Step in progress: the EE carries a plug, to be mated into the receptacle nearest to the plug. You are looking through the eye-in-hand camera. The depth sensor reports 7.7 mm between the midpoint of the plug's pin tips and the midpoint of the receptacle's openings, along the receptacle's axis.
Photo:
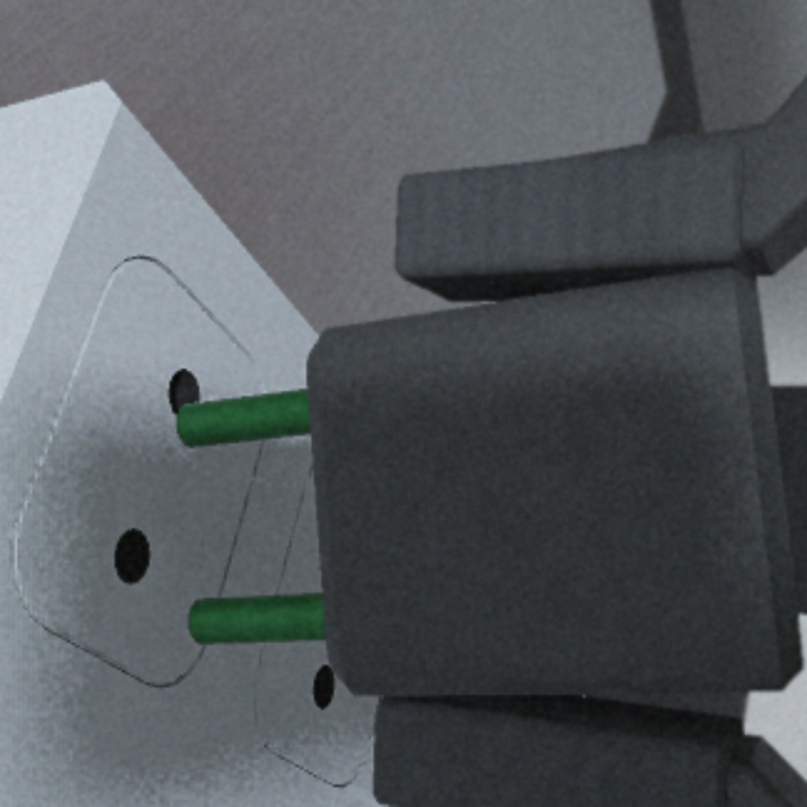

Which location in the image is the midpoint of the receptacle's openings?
[159, 472]

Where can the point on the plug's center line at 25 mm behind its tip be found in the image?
[441, 502]

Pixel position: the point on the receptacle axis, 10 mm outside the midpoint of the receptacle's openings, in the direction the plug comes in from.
[237, 472]

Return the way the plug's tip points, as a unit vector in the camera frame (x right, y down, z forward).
[-0.91, 0.11, 0.40]

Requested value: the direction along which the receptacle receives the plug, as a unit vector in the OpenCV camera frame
[-0.83, 0.02, 0.56]

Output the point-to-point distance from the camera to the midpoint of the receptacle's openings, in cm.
11.4 cm

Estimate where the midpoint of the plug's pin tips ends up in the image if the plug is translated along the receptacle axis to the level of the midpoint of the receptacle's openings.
[129, 521]

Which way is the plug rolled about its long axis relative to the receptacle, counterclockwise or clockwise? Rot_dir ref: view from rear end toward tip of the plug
Counterclockwise

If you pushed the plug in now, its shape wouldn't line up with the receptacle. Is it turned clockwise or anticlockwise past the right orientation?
It's turned anticlockwise past it.

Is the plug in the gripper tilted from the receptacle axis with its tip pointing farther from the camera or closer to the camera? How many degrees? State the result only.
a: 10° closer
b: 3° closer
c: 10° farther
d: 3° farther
a

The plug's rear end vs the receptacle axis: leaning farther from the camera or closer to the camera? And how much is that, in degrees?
10° farther

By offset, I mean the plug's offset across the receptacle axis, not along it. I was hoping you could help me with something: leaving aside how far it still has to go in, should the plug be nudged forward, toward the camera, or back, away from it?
back

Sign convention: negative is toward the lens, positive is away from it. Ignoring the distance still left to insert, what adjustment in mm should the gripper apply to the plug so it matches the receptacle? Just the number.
4.7

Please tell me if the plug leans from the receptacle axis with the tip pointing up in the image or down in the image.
Down

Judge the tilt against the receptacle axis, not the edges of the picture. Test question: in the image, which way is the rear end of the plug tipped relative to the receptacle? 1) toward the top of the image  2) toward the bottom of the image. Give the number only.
1

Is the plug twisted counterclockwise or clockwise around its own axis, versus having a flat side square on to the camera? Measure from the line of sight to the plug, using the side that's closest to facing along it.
Clockwise

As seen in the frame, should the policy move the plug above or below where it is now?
Above
